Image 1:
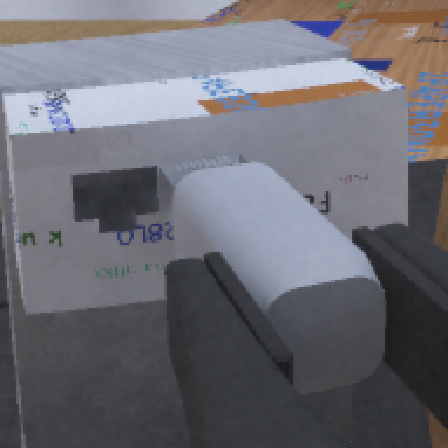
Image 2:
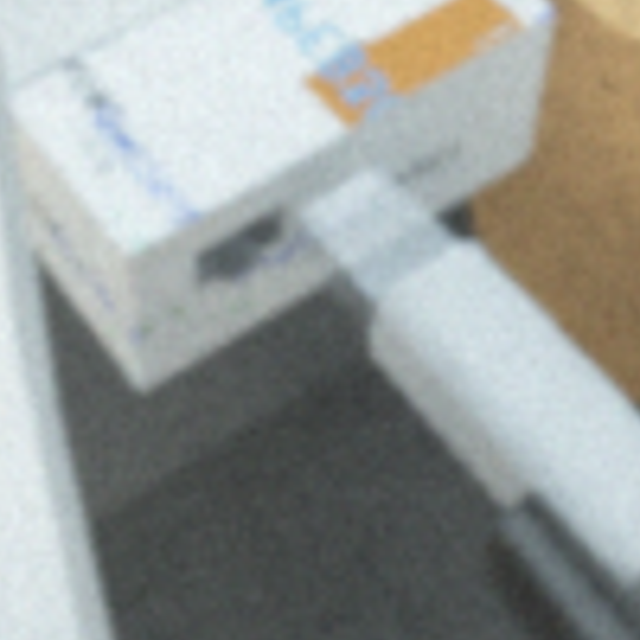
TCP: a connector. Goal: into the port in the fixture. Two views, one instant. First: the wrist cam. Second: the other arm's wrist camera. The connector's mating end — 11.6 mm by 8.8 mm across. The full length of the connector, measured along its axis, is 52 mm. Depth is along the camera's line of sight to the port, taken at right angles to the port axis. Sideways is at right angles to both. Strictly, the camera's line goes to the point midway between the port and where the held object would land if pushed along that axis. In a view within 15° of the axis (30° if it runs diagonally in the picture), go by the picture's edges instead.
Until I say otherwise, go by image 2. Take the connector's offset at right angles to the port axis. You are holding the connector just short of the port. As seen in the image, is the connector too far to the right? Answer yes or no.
Yes
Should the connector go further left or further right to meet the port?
left
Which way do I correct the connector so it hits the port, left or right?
left
